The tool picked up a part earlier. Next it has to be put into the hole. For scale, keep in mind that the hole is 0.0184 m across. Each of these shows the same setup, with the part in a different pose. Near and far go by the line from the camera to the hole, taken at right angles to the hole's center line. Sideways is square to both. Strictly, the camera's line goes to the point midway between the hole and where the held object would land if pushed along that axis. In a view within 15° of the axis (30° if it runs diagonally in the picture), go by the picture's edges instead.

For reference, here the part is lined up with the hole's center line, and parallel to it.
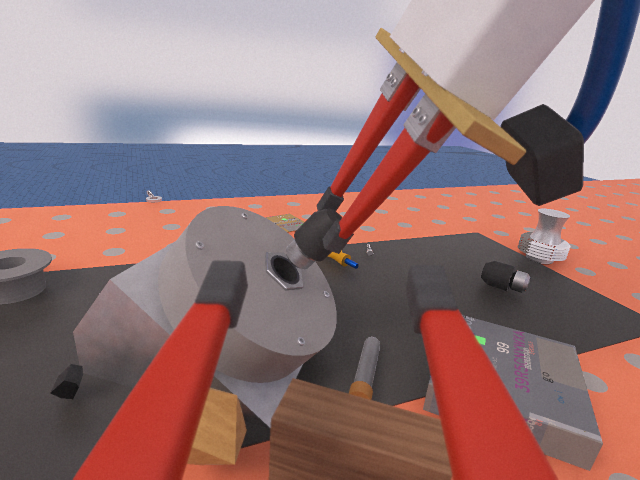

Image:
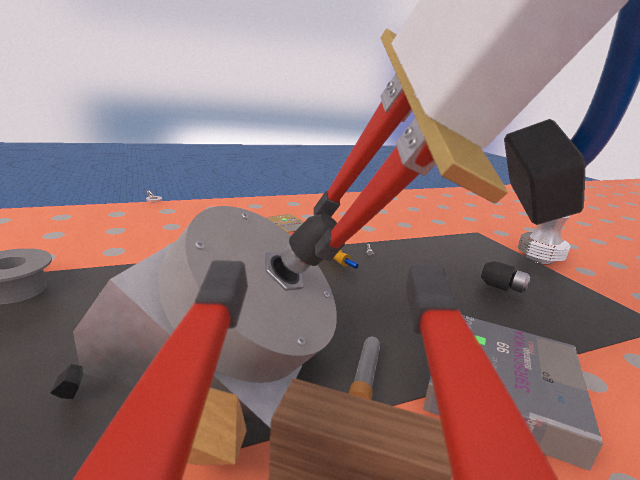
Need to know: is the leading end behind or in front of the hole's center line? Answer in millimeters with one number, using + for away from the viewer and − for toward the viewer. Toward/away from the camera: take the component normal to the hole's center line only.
0.0

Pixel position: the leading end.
(290, 264)

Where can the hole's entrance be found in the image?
(285, 269)

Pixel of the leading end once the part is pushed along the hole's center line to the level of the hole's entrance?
(285, 269)

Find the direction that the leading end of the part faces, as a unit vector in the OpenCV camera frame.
[-0.64, 0.63, 0.44]

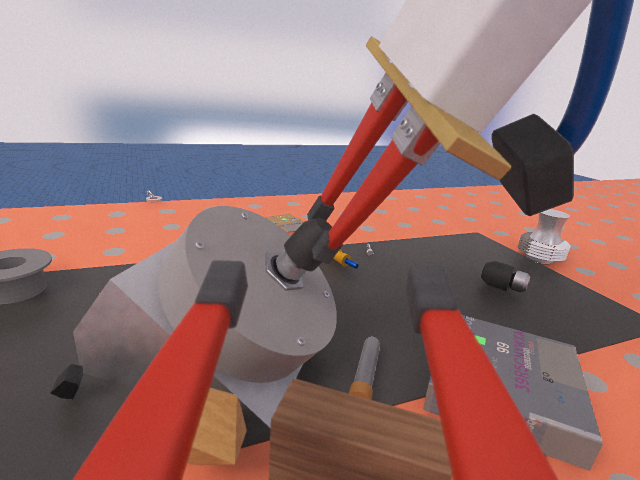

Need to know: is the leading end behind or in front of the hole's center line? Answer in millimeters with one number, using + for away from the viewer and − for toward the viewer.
-6.3

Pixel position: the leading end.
(285, 271)

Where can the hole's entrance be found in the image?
(285, 269)

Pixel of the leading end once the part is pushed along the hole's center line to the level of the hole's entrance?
(282, 274)

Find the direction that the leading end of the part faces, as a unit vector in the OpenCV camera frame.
[-0.64, 0.67, 0.38]

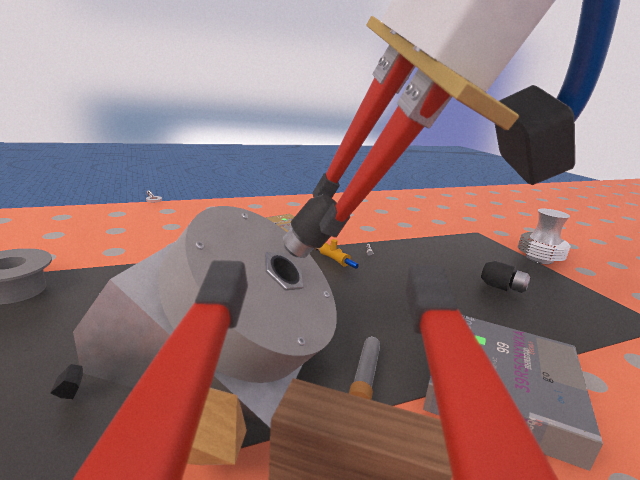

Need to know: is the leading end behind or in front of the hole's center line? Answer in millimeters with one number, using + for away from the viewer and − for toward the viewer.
-0.4

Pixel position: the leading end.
(292, 249)

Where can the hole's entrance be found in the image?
(285, 269)

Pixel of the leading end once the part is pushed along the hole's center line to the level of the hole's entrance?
(278, 263)

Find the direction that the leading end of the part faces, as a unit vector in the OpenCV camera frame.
[-0.63, 0.69, 0.35]

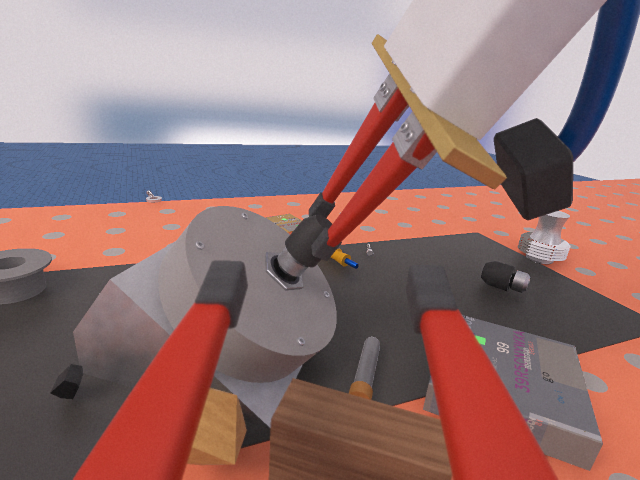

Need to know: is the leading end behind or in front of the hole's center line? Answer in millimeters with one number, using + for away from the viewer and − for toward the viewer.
-2.4

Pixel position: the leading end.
(287, 268)

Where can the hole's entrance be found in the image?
(285, 269)

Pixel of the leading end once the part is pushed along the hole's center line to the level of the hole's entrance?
(284, 271)

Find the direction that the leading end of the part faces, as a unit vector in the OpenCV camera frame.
[-0.62, 0.69, 0.38]

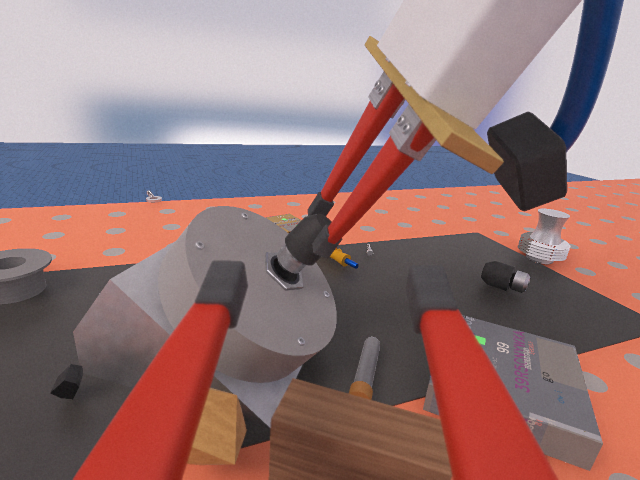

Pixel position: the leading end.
(286, 264)

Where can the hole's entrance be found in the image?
(285, 269)

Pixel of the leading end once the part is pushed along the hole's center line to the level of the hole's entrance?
(283, 267)

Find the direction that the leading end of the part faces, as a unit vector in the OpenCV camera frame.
[-0.64, 0.64, 0.42]

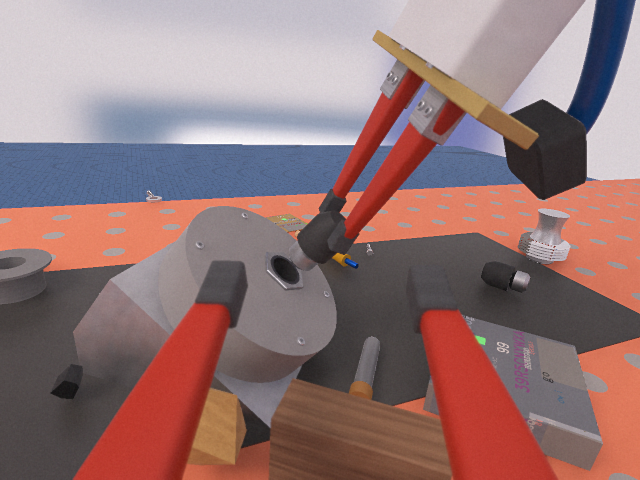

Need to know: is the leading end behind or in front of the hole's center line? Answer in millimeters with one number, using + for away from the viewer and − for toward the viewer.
-2.4

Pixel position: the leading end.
(298, 261)

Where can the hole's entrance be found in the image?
(285, 269)

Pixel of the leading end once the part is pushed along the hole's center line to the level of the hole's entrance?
(285, 273)

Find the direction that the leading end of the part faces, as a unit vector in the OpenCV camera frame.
[-0.65, 0.60, 0.47]

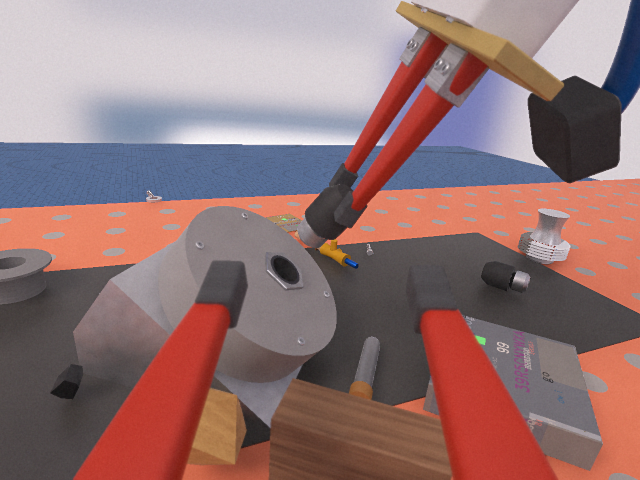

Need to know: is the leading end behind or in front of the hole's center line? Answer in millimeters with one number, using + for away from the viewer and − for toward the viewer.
-2.6

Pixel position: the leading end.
(307, 238)

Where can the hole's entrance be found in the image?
(285, 269)

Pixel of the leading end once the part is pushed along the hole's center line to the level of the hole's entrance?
(279, 266)

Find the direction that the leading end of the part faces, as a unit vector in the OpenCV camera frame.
[-0.59, 0.59, 0.55]
